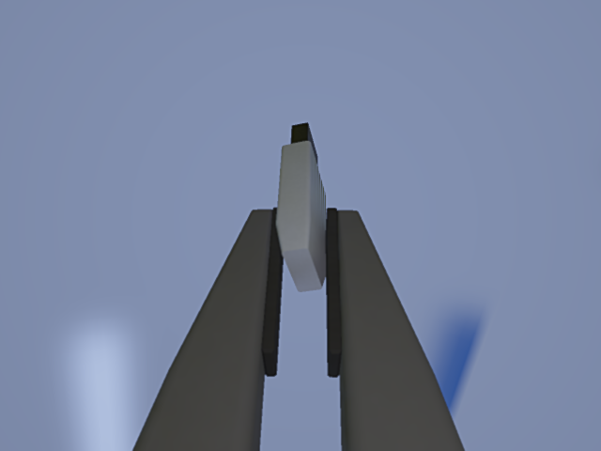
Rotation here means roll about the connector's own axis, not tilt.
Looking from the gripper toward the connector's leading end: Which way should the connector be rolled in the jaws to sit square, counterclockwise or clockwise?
clockwise

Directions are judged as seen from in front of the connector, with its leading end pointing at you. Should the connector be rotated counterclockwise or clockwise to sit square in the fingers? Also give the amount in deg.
counterclockwise, 13°

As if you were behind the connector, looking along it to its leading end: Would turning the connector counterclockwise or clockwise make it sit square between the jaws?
clockwise

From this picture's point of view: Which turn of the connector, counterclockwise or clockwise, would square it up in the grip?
clockwise
